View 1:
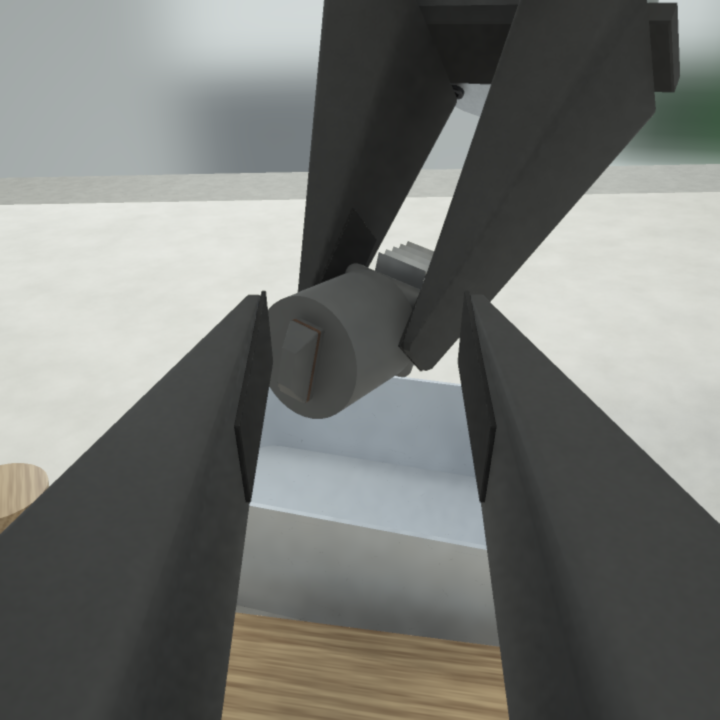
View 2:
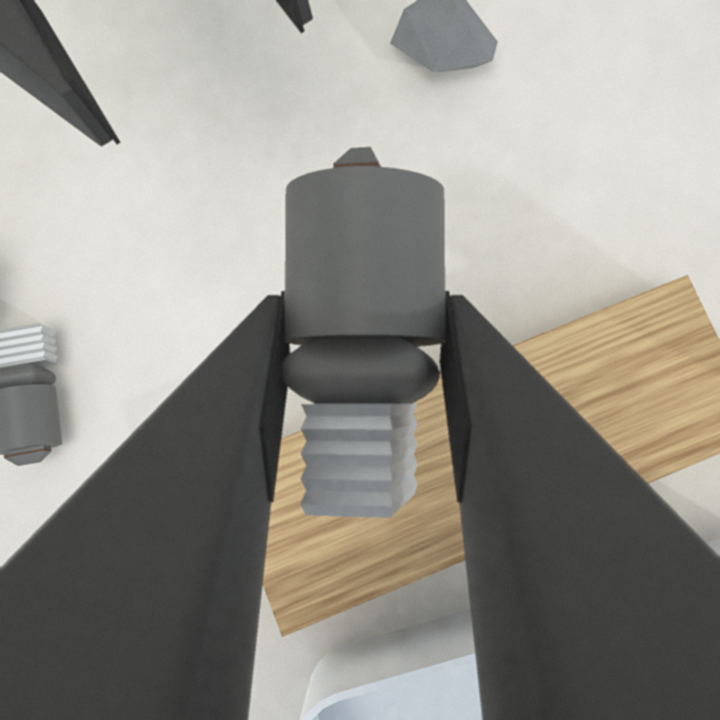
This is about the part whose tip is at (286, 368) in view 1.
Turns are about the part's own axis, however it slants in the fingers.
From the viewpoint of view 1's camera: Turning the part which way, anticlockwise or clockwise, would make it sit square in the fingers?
Anticlockwise
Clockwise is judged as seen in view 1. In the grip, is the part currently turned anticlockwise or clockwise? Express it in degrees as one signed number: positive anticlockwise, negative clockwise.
-11
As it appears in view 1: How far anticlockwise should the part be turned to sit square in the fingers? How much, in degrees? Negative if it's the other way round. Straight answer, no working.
11
